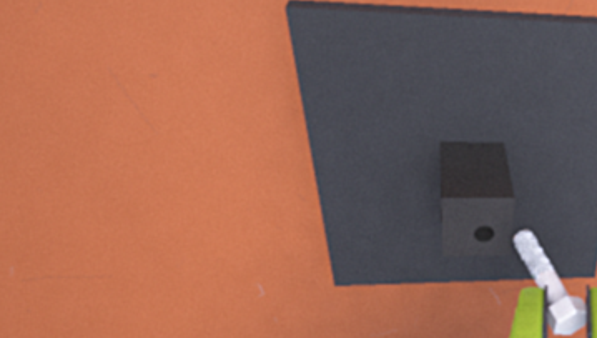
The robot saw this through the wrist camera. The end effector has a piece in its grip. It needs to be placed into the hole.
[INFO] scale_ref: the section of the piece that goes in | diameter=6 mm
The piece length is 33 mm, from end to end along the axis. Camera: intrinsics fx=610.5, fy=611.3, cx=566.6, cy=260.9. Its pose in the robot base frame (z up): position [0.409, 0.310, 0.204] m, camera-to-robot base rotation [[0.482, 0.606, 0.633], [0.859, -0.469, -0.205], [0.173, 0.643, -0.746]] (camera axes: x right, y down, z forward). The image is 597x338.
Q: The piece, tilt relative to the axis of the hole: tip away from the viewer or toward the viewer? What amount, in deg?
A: toward, 11 degrees
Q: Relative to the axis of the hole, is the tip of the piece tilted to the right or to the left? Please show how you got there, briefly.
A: Tip at [522, 237]
30 mm back along its center line: [567, 316]
If it were straight, that would be at [537, 310]
The difference has a component of 30.9 px to the right
At about 3.89 px/mm, that's 30.9 / 3.89 = 7.9 mm
Its tail end leans asin(7.9 / 30) = 15° that way, so its tip points to the left
Answer: left
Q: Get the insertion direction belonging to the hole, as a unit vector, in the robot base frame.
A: [0.00, 0.00, -1.00]
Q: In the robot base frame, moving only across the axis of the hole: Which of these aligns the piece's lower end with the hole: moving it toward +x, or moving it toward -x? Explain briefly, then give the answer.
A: Move to the right ≈ -11.6 mm, along [0.44, 0.90, 0.00]
Move away from the viewer ≈ 14.2 mm, along [0.90, -0.44, 0.00]
x: -11.6 × 0.44 + 14.2 × 0.9 = 7.7 mm
Answer: +x
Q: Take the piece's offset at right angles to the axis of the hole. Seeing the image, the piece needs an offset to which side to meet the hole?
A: The left
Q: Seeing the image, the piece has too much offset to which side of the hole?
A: The right
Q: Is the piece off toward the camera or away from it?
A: toward
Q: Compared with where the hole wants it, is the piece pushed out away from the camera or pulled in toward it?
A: Pulled in
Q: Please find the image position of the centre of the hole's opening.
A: [484, 234]
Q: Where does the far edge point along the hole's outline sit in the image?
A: [485, 242]
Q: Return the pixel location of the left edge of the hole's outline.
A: [474, 235]
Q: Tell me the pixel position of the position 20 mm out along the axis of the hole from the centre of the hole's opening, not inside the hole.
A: [488, 273]
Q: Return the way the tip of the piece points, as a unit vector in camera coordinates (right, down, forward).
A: [-0.43, -0.70, 0.56]
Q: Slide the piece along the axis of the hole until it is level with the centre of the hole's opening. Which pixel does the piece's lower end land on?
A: [514, 193]
